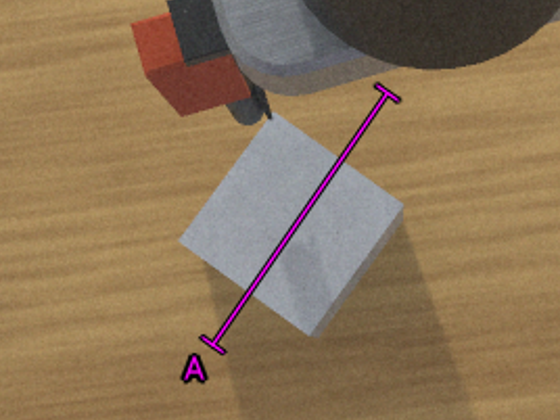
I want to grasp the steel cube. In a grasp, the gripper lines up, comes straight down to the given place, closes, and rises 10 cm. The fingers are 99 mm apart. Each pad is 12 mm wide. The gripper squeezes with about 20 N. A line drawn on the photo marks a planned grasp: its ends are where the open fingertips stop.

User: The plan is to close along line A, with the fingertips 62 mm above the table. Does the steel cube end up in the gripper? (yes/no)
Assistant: no
